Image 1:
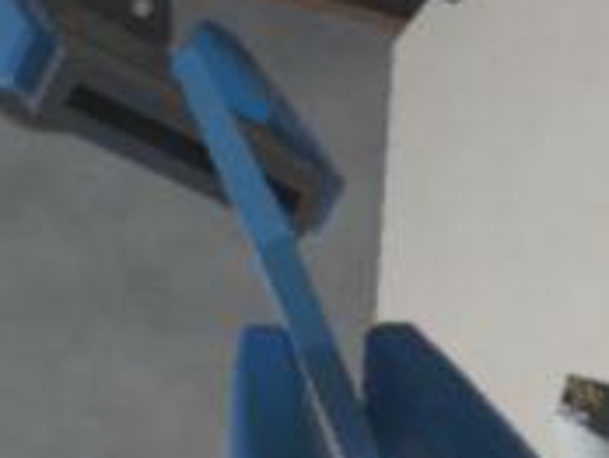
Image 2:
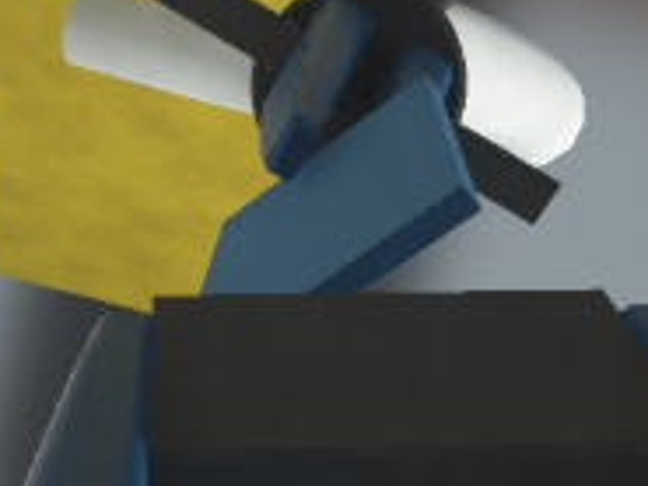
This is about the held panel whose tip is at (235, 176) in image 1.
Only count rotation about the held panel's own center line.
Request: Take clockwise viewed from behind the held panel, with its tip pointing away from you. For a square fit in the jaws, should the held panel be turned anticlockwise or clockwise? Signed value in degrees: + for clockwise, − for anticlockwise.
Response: 23

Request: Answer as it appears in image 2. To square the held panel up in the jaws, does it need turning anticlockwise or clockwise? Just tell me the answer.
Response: Anticlockwise

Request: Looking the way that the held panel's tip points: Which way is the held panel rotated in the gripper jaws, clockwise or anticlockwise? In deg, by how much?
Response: Anticlockwise, 23 degrees

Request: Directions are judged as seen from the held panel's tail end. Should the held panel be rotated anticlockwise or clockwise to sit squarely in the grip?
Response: Clockwise
